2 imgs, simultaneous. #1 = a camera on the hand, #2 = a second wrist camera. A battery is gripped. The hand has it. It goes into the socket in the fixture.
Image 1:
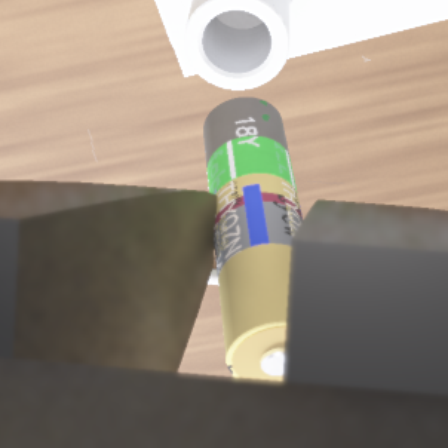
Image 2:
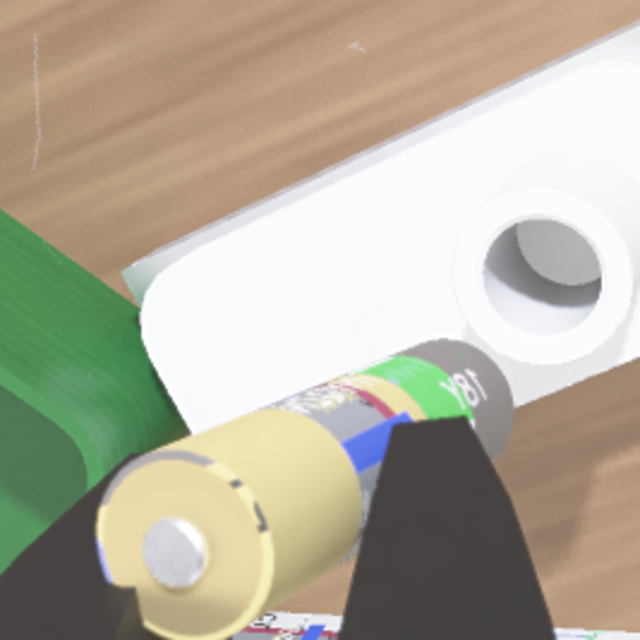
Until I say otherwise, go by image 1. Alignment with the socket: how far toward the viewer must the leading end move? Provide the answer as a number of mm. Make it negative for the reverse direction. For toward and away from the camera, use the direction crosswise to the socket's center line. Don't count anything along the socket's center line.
-2.3

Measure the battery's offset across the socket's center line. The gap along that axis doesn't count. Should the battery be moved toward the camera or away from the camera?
away from the camera

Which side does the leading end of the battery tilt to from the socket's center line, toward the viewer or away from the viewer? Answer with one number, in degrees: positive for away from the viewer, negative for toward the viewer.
-9

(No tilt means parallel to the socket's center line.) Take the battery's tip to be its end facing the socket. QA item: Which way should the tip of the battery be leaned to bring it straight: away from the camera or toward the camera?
The tip should be leaned 9° away from the camera.

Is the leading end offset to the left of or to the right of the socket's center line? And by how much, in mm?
2.8 mm right

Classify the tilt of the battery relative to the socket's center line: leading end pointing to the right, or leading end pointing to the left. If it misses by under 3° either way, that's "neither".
left

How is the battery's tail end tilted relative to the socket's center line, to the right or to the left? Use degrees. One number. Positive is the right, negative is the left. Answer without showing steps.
9

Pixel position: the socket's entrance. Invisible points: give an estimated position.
(236, 43)

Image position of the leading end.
(243, 127)

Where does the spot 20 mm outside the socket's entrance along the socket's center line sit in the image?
(231, 86)

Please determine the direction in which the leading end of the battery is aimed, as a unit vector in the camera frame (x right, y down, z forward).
[-0.15, -0.60, 0.78]

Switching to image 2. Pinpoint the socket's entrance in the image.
(540, 279)

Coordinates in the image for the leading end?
(449, 407)

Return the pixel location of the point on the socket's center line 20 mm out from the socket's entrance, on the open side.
(510, 327)

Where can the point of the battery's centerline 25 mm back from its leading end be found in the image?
(338, 465)

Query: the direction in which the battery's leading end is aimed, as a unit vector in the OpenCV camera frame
[0.31, -0.16, 0.94]

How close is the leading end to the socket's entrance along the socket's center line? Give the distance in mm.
39.4 mm

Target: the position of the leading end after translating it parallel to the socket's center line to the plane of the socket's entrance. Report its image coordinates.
(519, 298)

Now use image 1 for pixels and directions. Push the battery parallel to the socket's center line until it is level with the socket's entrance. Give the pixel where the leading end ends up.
(250, 35)

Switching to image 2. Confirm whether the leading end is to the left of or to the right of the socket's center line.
left

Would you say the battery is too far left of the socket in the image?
Yes

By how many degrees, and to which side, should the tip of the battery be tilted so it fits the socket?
9° to the left

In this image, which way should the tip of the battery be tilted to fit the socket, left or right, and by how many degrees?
Left, 9 degrees
